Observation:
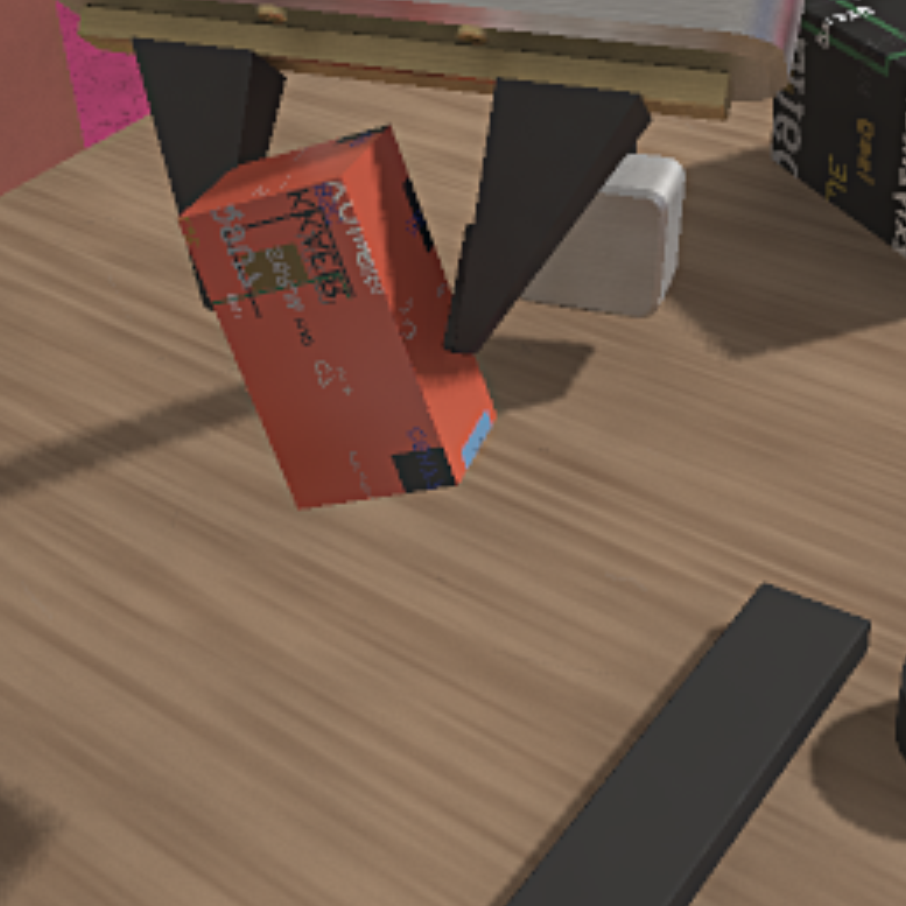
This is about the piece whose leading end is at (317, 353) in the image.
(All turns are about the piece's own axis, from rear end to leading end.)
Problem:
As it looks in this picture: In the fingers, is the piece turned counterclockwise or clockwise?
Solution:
counterclockwise
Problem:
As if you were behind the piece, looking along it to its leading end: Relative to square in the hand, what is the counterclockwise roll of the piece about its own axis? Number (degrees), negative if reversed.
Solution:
-22
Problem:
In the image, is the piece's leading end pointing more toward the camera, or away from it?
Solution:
toward
